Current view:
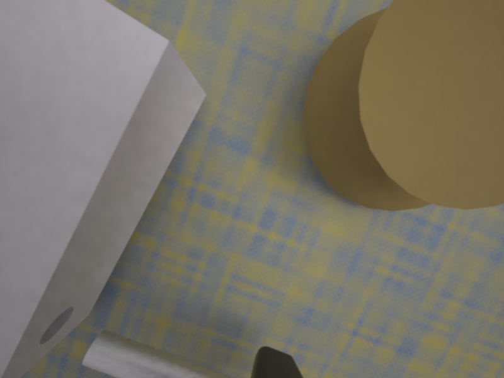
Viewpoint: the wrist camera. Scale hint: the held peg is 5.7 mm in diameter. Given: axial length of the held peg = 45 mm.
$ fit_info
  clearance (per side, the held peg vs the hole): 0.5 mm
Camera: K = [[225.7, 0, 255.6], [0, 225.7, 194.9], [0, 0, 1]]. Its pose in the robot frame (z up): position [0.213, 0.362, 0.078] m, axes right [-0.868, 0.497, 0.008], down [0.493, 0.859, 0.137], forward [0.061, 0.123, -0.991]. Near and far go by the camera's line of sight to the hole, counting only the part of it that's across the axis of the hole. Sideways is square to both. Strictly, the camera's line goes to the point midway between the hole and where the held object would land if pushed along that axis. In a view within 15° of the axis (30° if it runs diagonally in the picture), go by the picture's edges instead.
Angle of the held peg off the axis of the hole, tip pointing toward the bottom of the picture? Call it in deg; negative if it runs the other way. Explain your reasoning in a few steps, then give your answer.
Tip at (94, 346)
10 mm back along its center line: (147, 365)
If it were straight, that would be at (144, 371)
The difference has a component of 5.9 px toward the top of the picture
At about 7.3 px/mm, that's 5.9 / 7.3 = 0.8 mm
Its tail end leans asin(0.8 / 10) = 5° that way, so its tip points toward the bottom of the picture
Final answer: +5

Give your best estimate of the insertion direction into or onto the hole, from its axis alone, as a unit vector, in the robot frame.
[0.50, -0.87, 0.00]

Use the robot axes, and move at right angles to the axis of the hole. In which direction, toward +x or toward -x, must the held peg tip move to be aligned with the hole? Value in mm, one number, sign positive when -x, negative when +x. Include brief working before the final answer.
Move toward the bottom of the picture ≈ -0.4 mm, along [0.57, 0.32, 0.75]
Move away from the viewer ≈ 1.1 mm, along [0.66, 0.37, -0.66]
x: -0.4 × 0.57 + 1.1 × 0.66 = 0.5 mm
Final answer: -0.5

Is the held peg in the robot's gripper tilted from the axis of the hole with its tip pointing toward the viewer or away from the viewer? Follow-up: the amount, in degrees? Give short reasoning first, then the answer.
If it were straight, the held peg would be seen about 82° from end-on
It's seen about 77° from end-on
Its tail end leans 82 - 77 = 5° toward the viewer, so its tip points away from the viewer
Final answer: 5 deg away
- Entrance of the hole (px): (57, 324)
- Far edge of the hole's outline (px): (62, 326)
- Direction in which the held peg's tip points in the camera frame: [-0.91, -0.40, -0.07]
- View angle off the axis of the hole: 74 deg
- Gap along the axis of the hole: 8.0 mm
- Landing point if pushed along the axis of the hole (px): (53, 326)
